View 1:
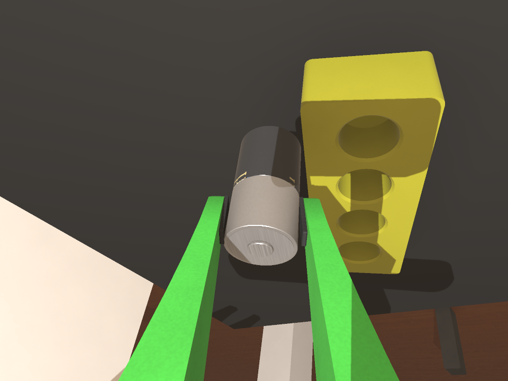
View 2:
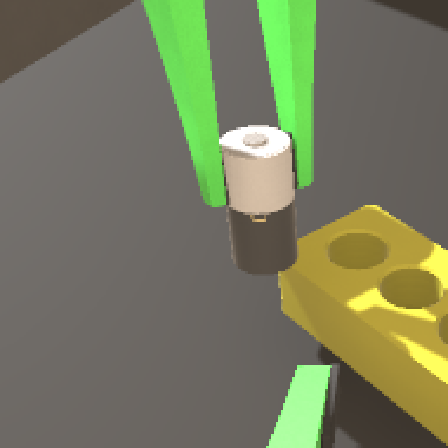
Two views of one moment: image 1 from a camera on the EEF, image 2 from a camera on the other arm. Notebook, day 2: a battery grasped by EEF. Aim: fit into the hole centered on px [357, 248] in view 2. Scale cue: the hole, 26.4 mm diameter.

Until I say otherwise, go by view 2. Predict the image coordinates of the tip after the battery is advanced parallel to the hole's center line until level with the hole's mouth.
(268, 280)
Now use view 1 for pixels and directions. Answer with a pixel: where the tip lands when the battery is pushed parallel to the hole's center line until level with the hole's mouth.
(273, 129)
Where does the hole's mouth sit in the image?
(368, 140)
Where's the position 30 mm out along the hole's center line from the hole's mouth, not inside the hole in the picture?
(372, 193)
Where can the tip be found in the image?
(270, 148)
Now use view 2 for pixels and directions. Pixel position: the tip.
(265, 256)
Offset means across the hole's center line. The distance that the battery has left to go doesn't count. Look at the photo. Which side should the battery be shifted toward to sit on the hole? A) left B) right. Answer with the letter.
B
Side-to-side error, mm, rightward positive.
-38.2 mm
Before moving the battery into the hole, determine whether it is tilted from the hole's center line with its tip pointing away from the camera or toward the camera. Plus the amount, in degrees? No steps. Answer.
Toward, 3°
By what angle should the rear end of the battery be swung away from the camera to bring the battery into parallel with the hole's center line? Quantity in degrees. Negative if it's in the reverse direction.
-3
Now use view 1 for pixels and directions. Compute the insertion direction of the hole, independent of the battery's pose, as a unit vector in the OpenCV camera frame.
[0.13, -0.78, 0.61]
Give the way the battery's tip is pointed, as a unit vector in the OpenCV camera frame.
[0.10, -0.76, 0.64]
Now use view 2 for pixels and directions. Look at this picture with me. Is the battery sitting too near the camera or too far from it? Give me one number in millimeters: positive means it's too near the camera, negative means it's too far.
+18.4 mm
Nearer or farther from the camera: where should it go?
farther
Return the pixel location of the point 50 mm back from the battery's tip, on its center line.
(254, 141)
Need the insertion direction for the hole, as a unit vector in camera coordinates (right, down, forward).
[-0.01, 0.72, 0.70]
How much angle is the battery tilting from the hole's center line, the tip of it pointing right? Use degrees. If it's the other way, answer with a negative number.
0
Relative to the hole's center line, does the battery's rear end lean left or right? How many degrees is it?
0°
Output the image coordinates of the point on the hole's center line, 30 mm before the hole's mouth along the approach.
(357, 188)
